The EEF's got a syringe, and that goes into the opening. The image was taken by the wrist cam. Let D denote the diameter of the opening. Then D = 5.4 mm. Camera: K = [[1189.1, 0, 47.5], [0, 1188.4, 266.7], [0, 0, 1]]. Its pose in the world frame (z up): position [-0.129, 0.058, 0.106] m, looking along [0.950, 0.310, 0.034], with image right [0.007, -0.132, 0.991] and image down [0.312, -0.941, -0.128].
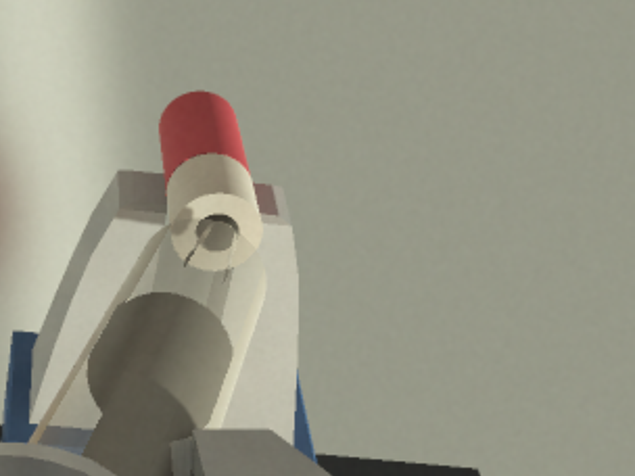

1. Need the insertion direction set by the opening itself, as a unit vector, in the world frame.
[0.63, 0.77, 0.12]
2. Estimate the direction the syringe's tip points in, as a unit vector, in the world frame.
[0.70, 0.60, 0.38]
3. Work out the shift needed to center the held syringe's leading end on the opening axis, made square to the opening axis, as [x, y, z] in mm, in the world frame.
[0.6, -0.4, -0.2]
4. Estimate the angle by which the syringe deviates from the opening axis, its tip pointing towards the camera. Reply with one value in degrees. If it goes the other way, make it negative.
-12
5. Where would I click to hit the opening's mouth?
(217, 232)
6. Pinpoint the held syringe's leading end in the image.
(220, 237)
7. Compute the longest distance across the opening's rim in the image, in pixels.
45 px
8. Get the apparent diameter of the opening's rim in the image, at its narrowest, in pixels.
37 px
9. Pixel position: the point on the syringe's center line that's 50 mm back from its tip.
(114, 466)
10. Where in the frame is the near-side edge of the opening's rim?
(213, 214)
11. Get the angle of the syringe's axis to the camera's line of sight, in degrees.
24 deg
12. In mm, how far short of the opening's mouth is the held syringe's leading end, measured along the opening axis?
2.2 mm
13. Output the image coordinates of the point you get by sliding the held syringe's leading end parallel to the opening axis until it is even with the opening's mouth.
(218, 227)
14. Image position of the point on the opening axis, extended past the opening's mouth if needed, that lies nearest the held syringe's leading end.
(218, 242)
